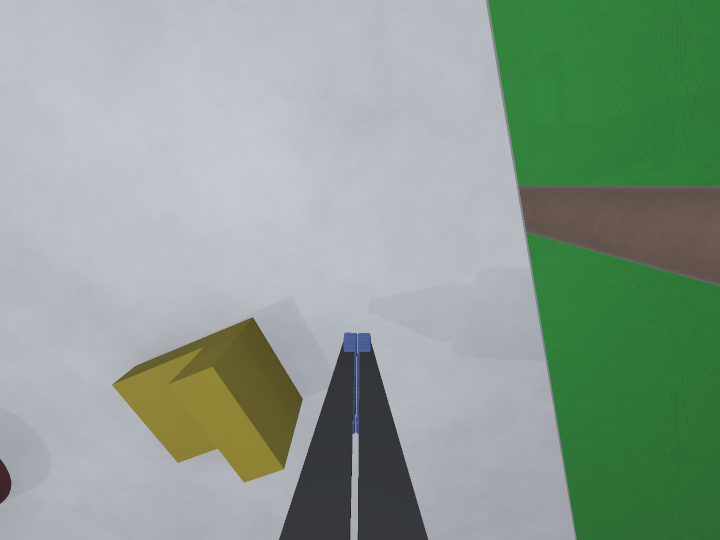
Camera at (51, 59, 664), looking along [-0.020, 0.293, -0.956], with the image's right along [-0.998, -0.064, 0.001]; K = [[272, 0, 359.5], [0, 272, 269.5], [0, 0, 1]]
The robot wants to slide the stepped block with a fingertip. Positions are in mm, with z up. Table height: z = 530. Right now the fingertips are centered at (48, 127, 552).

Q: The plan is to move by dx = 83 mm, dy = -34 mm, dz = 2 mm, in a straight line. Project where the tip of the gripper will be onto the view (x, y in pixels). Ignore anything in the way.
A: (162, 257)

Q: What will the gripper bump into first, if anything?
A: Nothing
